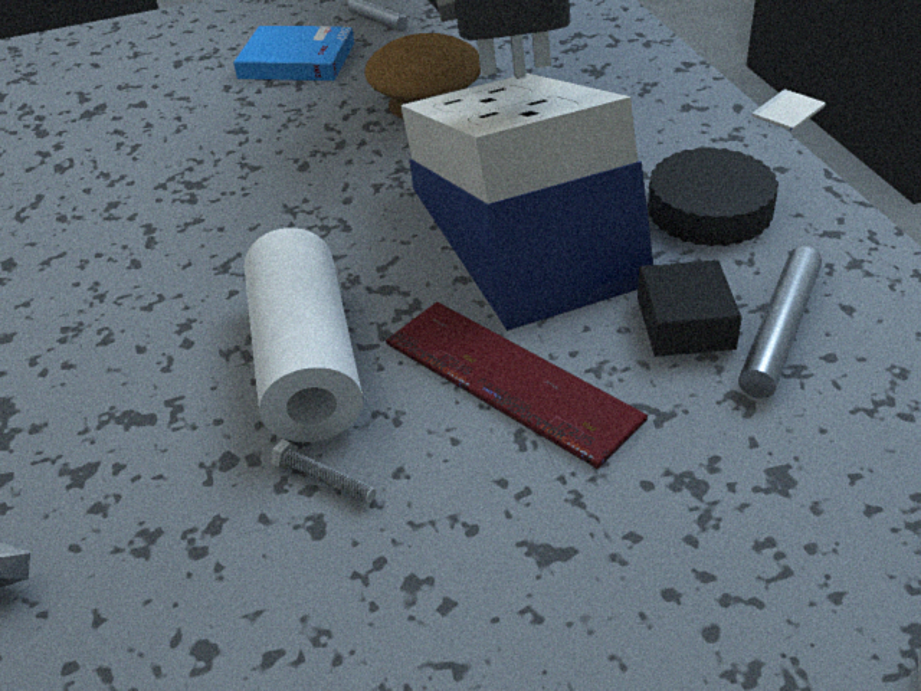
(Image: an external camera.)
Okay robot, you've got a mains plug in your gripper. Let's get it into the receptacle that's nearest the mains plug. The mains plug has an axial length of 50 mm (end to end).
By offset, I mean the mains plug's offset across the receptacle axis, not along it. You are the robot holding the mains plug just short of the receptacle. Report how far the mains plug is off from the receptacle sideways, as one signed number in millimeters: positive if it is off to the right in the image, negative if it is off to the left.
+1 mm
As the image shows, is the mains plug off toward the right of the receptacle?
Yes
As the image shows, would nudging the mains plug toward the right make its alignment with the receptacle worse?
Yes
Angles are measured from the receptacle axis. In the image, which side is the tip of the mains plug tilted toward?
Left
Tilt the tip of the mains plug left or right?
Right
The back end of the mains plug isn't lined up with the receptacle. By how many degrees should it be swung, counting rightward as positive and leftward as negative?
-4°
